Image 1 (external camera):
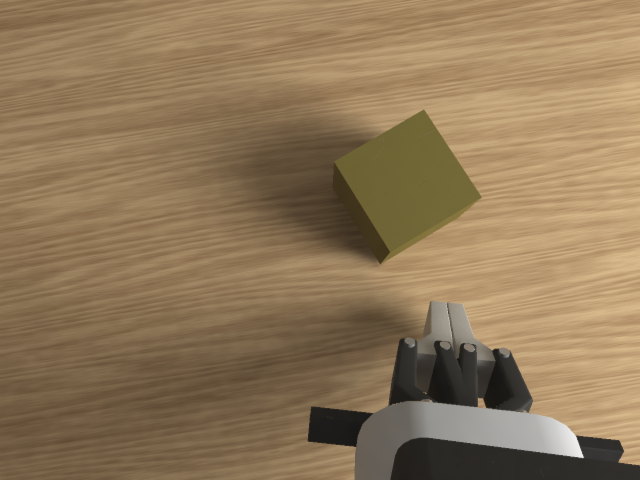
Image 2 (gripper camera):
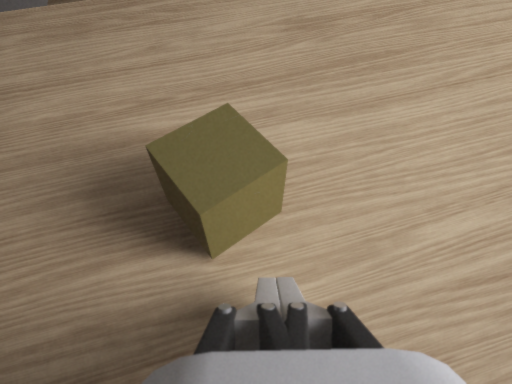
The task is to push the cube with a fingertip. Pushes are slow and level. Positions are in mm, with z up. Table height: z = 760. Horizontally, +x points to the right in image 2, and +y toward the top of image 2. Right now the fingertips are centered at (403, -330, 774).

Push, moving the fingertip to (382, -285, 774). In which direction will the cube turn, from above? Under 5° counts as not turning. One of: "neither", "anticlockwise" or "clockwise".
neither

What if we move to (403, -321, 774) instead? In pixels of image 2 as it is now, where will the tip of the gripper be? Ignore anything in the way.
(275, 280)

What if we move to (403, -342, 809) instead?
(281, 308)

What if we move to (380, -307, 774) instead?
(227, 252)

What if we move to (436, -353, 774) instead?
(356, 357)
